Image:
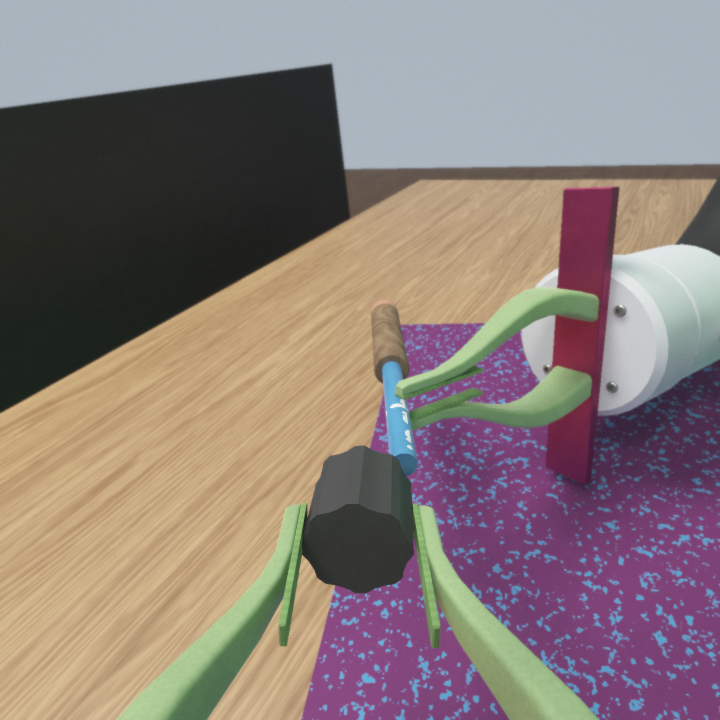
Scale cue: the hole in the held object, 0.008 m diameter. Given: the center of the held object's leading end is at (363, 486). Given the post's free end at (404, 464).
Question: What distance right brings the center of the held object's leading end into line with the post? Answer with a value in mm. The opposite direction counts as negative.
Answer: 11
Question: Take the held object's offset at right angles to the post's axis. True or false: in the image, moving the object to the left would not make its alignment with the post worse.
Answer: False
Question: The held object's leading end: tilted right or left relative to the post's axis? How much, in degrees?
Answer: right, 4°
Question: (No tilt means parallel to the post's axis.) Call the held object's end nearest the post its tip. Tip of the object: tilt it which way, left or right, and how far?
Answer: 4° to the left
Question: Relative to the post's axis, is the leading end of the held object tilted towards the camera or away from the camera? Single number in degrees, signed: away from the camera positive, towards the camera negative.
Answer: 0
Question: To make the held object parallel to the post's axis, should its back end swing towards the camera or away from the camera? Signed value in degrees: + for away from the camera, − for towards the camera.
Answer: 0
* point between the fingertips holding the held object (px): (359, 511)
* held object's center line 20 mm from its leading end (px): (358, 538)
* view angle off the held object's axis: 36°
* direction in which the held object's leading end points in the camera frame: [0.08, -0.37, 0.92]
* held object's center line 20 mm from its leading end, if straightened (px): (363, 539)
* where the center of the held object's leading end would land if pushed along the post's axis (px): (363, 466)
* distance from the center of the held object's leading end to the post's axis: 11 mm
